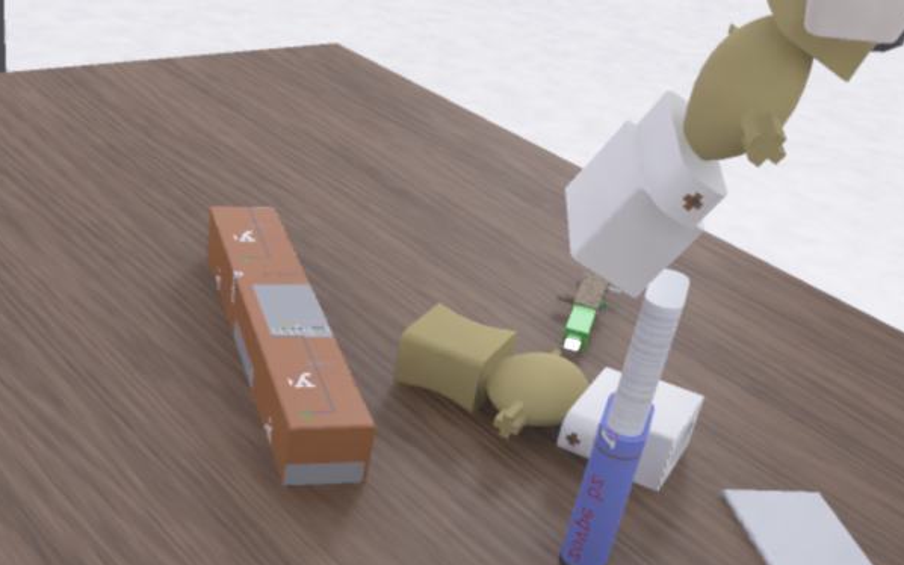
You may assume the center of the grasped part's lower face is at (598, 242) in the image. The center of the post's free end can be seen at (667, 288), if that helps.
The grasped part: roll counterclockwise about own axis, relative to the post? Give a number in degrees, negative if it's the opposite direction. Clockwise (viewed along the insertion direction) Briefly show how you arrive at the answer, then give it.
Across its bottom, its midline runs from (567, 221) to (629, 262)
Matched to the post, that would run from (568, 216) to (629, 267)
So it's rolled about 16° counterclockwise
=> +16

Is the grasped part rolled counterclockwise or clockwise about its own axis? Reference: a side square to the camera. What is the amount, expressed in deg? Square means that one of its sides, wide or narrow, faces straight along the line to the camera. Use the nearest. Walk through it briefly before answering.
Across its bottom, its midline runs from (567, 221) to (629, 262)
Square to the camera, that would run from (569, 214) to (628, 269)
So it's rolled about 24° counterclockwise
=> 24 degrees counterclockwise

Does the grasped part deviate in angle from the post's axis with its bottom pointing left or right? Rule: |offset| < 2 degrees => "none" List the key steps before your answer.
Bottom at (598, 242)
50 mm back along its center line: (758, 75)
If it were straight, that would be at (657, 25)
The difference has a component of 111.1 px right
At about 4.87 px/mm, that's 111.1 / 4.87 = 22.8 mm
Its tail end leans asin(22.8 / 50) = 27° that way, so its bottom points left
=> left

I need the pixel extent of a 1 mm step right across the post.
4.4

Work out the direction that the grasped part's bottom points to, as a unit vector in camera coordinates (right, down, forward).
[-0.53, 0.59, 0.60]

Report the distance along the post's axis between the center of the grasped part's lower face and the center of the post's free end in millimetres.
6.8 mm

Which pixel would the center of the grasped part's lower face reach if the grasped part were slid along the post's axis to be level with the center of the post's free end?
(591, 268)

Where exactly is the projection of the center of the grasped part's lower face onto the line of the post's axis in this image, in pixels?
(676, 261)
